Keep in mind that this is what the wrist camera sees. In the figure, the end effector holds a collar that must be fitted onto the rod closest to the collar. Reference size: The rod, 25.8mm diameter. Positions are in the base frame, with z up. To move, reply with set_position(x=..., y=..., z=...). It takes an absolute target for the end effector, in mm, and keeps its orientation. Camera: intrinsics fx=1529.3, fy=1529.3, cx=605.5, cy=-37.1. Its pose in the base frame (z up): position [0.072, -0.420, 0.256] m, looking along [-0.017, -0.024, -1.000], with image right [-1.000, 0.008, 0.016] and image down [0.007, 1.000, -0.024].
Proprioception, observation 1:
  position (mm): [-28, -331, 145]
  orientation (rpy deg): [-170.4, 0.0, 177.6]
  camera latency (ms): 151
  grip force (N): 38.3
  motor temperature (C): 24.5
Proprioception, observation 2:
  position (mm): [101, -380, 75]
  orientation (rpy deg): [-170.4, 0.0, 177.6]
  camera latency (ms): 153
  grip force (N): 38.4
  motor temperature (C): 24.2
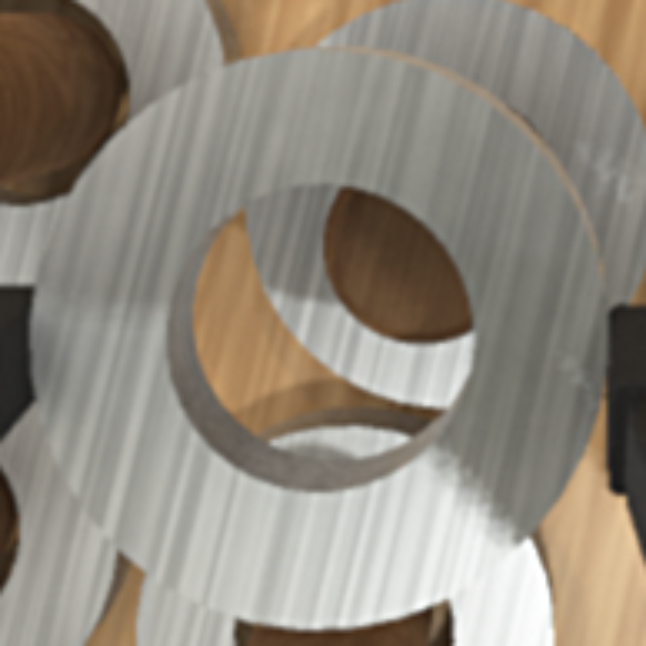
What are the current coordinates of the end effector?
[101, -380, 75]

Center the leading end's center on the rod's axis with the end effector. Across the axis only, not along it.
set_position(x=92, y=-386, z=75)
